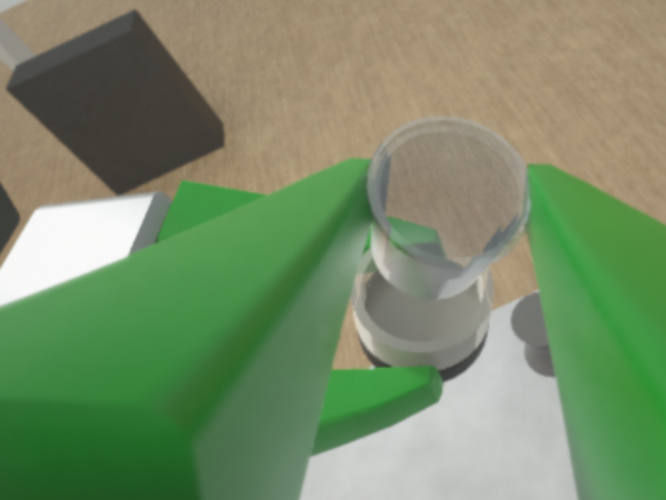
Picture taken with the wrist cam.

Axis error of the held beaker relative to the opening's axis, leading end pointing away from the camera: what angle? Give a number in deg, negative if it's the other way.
12
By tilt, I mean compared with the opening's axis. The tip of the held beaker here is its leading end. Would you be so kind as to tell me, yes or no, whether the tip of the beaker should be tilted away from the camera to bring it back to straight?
No
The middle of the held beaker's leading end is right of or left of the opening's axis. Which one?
right
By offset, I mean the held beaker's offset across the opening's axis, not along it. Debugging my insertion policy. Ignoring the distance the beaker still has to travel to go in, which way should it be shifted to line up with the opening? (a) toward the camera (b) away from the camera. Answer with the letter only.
b
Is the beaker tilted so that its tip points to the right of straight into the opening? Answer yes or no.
no
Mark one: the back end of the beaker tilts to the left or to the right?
right
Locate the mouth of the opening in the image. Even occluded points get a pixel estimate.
(422, 285)
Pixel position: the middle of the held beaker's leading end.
(429, 242)
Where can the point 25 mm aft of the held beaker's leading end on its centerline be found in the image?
(449, 193)
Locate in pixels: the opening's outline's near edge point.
(422, 342)
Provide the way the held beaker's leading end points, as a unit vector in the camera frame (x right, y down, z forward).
[-0.17, 0.49, 0.86]
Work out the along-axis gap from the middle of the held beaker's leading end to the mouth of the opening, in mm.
31.9 mm
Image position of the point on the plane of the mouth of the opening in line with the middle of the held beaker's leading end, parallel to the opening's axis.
(430, 309)
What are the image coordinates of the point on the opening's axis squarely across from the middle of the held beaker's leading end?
(420, 217)
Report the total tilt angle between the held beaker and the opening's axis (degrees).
15°
